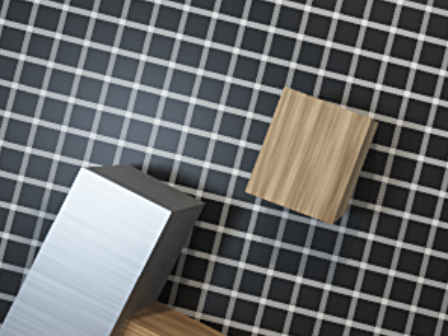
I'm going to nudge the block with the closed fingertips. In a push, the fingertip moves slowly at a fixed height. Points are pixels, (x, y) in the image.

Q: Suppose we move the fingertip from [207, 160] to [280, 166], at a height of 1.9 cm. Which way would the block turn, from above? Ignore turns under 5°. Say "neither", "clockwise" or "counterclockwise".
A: counterclockwise
